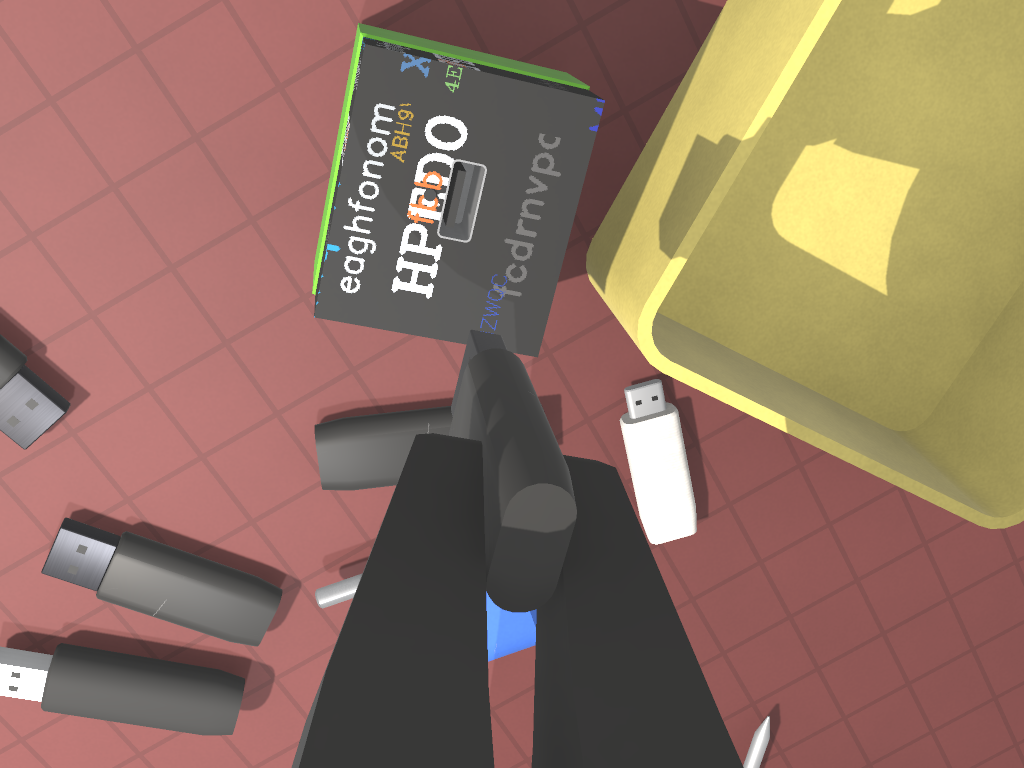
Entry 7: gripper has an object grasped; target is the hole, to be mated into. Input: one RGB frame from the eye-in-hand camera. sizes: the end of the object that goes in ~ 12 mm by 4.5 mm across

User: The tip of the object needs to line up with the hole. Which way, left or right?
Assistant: right
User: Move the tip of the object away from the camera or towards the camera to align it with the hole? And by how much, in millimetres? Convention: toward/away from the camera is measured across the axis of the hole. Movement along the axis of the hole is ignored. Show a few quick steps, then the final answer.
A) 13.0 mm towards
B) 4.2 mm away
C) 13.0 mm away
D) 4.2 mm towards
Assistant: Leading end at (475, 372), hole at (461, 201)
Gap along the axis ≈ 40.2 mm
Pushed straight in, it lands at (448, 286)
Its miss has a component of 75.2 px away from the camera
Scale that way ≈ 5.8 px/mm
Offset = 75.2 / 5.8 = 13.0 mm
Final answer: A
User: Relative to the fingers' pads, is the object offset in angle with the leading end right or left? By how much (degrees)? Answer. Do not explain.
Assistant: 0°
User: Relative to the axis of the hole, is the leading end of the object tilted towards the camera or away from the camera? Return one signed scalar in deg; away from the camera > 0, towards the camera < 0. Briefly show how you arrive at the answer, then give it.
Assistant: Leading end at (475, 372)
30 mm back along its center line: (505, 468)
If it were straight, that would be at (506, 469)
The difference has a component of 0.9 px towards the camera
At about 7.94 px/mm, that's 0.9 / 7.94 = 0.1 mm
Its back end leans asin(0.1 / 30) = 0° that way
Final answer: 0
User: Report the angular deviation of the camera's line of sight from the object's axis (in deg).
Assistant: 22°
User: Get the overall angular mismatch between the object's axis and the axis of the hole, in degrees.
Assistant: 0°
